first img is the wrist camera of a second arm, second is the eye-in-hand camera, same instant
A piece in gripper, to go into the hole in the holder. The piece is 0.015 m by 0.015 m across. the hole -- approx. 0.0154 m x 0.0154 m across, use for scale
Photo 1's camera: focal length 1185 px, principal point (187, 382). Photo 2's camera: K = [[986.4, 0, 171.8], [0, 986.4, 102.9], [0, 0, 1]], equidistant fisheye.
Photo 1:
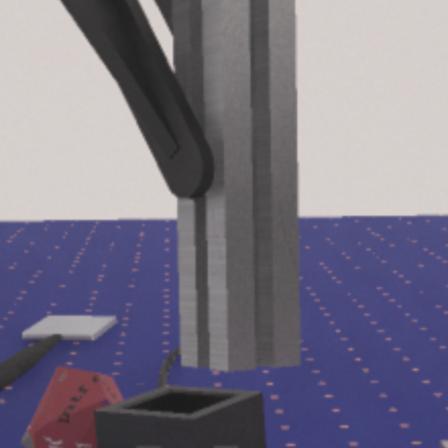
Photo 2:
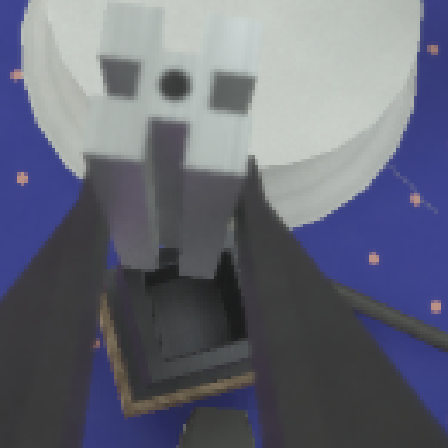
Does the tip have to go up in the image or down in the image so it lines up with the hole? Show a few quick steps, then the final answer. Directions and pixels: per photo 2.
Tip at (173, 228), hole at (198, 304)
Gap along the axis ≈ 6.7 mm
Pushed straight in, it lands at (169, 236)
Its miss has a component of 67.0 px up in the image
Scale that way ≈ 5.76 px/mm
Offset = 67.0 / 5.76 = 11.6 mm
So: Down
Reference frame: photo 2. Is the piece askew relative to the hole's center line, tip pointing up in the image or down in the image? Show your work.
Tip at (173, 228)
50 mm back along its center line: (174, 151)
If it were straight, that would be at (216, 138)
The difference has a component of 14.0 px down in the image
At about 8.23 px/mm, that's 14.0 / 8.23 = 1.7 mm
Its tail end leans asin(1.7 / 50) = 2° that way, so its tip points up in the image
So: Up
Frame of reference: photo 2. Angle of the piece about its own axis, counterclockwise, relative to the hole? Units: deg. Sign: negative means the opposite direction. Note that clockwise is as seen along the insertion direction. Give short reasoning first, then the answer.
Across its tip, its midline runs from (128, 222) to (218, 234)
Matched to the hole, that would run from (129, 239) to (217, 217)
So it's rolled about 23° clockwise
So: -23
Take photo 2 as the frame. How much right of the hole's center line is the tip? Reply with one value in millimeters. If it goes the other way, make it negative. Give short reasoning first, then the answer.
Tip at (173, 228), hole at (198, 304)
Gap along the axis ≈ 6.7 mm
Pushed straight in, it lands at (169, 236)
Its miss has a component of 28.7 px left
Scale that way ≈ 5.83 px/mm
Offset = 28.7 / 5.83 = 4.9 mm
So: -4.9
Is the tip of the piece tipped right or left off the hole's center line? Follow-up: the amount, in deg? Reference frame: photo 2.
6° right
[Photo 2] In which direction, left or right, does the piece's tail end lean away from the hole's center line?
Left
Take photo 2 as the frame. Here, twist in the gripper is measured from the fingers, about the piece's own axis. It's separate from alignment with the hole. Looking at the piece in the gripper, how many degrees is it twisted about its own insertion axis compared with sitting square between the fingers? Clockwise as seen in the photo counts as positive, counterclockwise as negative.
8°
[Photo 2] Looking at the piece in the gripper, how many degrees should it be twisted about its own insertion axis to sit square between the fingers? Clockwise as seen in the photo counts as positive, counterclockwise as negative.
-8°
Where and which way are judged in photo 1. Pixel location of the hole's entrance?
(179, 401)
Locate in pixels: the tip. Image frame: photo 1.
(240, 365)
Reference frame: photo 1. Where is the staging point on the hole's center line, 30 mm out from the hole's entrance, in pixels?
(165, 234)
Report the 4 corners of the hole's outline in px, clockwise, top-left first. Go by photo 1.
(119, 407), (169, 389), (238, 394), (189, 413)
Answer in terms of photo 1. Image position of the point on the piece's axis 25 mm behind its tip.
(237, 220)
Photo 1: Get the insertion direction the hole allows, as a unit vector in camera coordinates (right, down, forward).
[0.08, 0.98, 0.19]
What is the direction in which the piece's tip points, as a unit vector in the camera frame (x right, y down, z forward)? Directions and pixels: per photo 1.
[0.02, 0.99, 0.11]
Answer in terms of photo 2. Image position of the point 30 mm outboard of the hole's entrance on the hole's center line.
(225, 275)
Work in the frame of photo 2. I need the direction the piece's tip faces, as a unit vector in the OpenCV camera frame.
[0.00, 0.30, 0.95]
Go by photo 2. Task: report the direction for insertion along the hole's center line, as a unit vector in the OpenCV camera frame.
[-0.10, 0.33, 0.94]
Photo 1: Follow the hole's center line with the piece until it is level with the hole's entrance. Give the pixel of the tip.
(242, 403)
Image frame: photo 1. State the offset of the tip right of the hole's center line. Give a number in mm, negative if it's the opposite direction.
11.3
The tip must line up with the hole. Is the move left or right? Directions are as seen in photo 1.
Left
